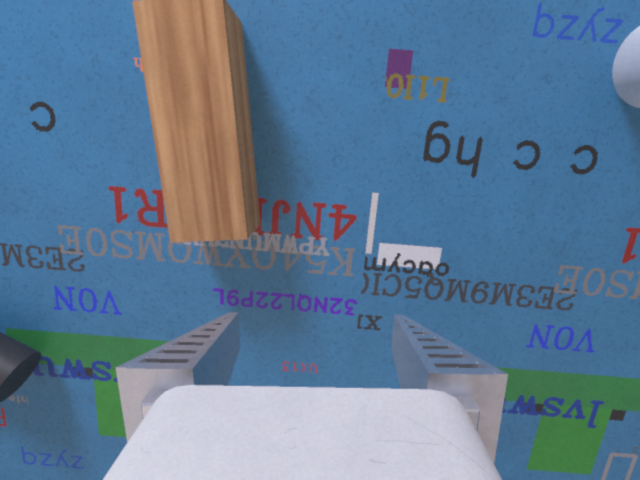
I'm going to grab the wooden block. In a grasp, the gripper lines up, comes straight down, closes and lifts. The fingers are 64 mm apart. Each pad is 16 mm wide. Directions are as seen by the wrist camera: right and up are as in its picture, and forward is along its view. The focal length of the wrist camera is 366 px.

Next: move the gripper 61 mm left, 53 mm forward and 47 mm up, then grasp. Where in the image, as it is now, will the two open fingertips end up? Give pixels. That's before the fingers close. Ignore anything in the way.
[151, 223] and [264, 224]

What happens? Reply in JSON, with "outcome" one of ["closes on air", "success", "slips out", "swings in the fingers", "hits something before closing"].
{"outcome": "success"}
